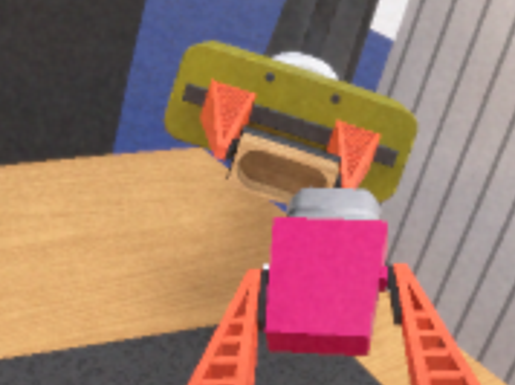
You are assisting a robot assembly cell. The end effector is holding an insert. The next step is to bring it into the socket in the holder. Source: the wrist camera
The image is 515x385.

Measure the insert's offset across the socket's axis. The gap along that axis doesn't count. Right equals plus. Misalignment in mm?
16.9 mm

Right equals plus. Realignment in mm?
-16.9 mm

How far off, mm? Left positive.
-16.9 mm

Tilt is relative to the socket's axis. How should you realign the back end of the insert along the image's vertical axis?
Tilt it up

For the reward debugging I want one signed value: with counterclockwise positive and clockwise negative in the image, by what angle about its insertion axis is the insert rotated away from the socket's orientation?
20°

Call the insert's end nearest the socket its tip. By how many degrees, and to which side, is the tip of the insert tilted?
7° to the right

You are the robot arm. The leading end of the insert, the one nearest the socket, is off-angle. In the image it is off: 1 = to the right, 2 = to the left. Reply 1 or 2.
1

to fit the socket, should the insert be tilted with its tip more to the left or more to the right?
left
